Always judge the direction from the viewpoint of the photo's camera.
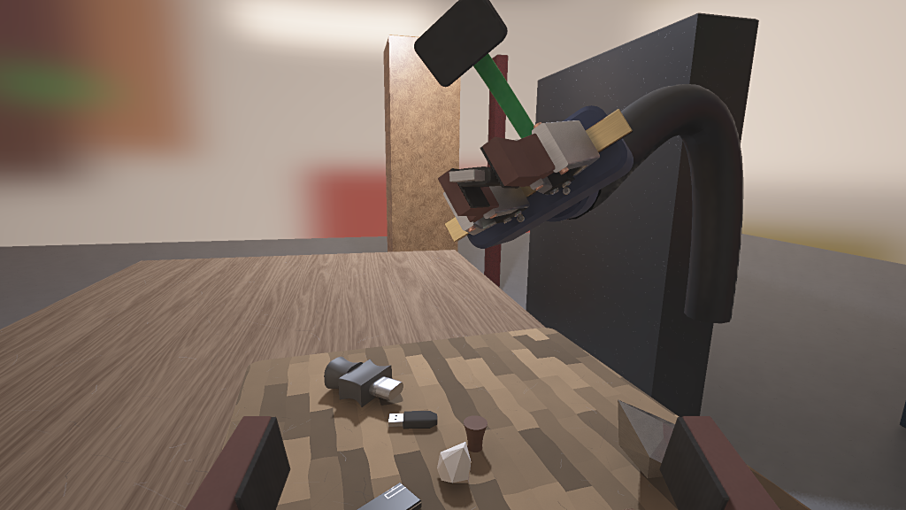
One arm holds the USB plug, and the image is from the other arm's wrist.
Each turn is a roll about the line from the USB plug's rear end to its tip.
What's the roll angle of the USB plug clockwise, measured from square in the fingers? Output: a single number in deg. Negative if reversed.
28
